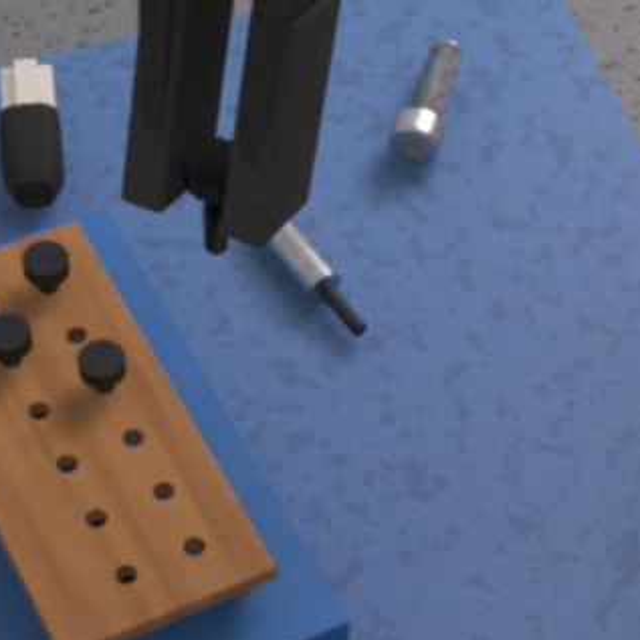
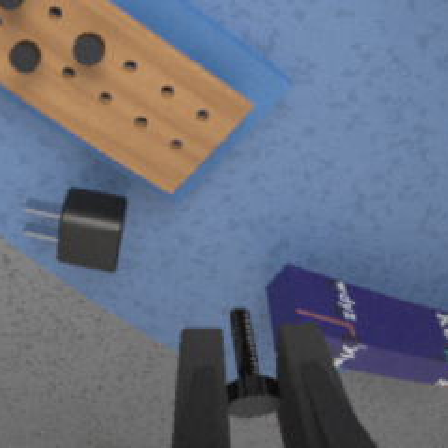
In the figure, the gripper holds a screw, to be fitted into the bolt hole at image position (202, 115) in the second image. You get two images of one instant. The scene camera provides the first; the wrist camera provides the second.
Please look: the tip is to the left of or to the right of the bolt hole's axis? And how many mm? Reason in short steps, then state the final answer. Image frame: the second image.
Tip at (239, 312), bolt hole at (202, 115)
Gap along the axis ≈ 84.6 mm
Pushed straight in, it lands at (219, 104)
Its miss has a component of 17.5 px to the right
Scale that way ≈ 3.12 px/mm
Offset = 17.5 / 3.12 = 5.6 mm
Answer: Right, 5.6 mm
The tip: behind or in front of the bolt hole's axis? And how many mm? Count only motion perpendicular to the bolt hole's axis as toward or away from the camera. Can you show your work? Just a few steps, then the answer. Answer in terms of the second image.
The second image: tip at (239, 312), bolt hole at (202, 115)
The first image: tip at (216, 245), bolt hole at (194, 546)
Let g be the gap along the axis, d the offset away from the second image's camera, and s the offset to the right in the second image
s ≈ 5.6 mm
In the second image it looks 38.1 mm out along the axis: 0.49 g + 0.87 d - 0.03 s = 38.1
In the first image it looks 46.8 mm out along the axis: 0.54 g - 0.75 d - 0.38 s = 46.8
Solving: g = 85.1 mm, d = -4.0 mm
Answer: In front, 4.0 mm
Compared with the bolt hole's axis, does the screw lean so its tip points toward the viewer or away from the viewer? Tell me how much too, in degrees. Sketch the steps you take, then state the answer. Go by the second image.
If it were straight, the screw would be seen about 51° from end-on
It's seen about 55° from end-on
Its back end leans 55 - 51 = 4° away from the viewer, so its tip points toward the viewer
Answer: Toward, 4°
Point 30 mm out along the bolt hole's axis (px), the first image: (187, 455)
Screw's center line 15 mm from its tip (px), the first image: (214, 185)
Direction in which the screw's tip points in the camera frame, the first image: [-0.04, 0.44, 0.90]
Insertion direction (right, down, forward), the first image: [-0.02, 0.52, 0.86]
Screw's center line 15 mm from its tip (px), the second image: (249, 379)
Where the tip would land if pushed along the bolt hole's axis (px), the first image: (229, 539)
